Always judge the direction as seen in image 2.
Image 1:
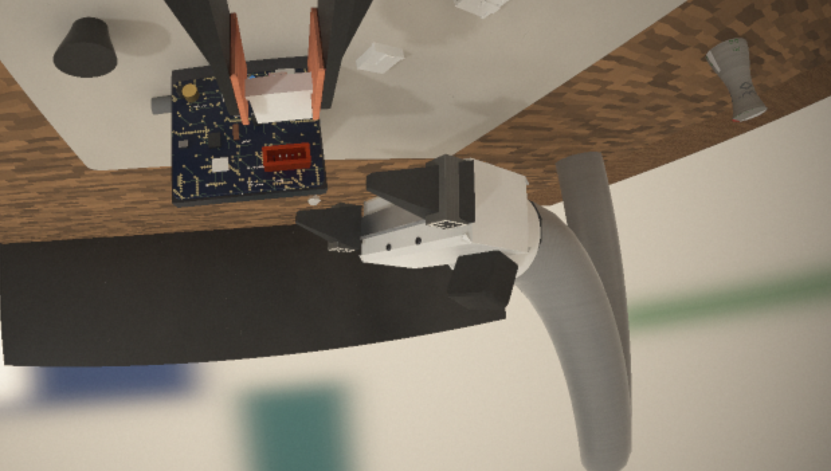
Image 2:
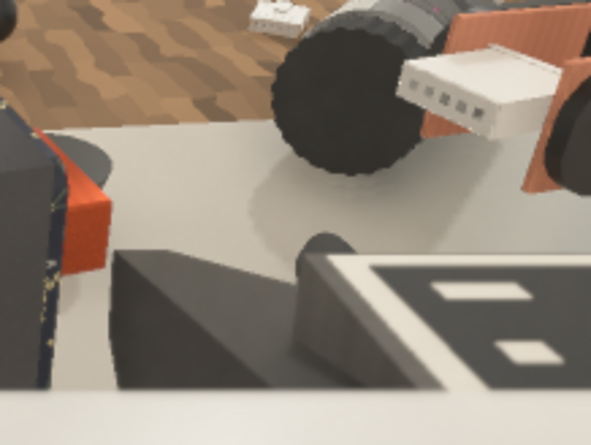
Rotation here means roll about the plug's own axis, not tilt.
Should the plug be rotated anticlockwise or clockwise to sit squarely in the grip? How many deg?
0°
